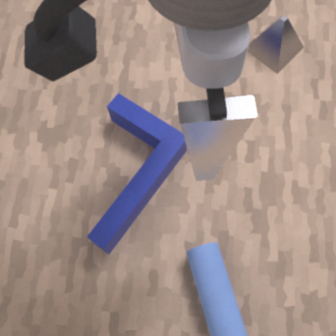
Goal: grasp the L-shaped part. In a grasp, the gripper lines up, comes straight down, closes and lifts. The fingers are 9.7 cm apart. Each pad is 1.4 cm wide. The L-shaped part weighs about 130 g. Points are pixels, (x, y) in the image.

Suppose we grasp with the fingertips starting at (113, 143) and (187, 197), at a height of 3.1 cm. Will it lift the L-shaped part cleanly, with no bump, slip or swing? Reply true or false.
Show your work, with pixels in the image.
Way in: clear.
The fingers overlap it by 0.2 cm from their tips.
Width at the pads: 2.0 cm
Once gripped, the pads press on it head-on.
Weight: about 130 g
Center of mass: (141, 166), 1.6 cm horizontally from the middle of where it's gripped
The pads can hold that.
Answer: true
